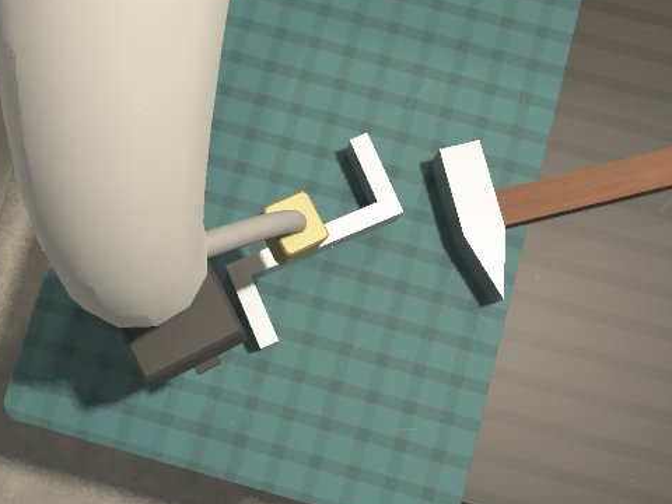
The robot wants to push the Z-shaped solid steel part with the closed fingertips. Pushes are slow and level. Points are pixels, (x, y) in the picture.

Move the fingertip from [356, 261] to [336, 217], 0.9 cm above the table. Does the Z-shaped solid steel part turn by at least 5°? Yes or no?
Yes
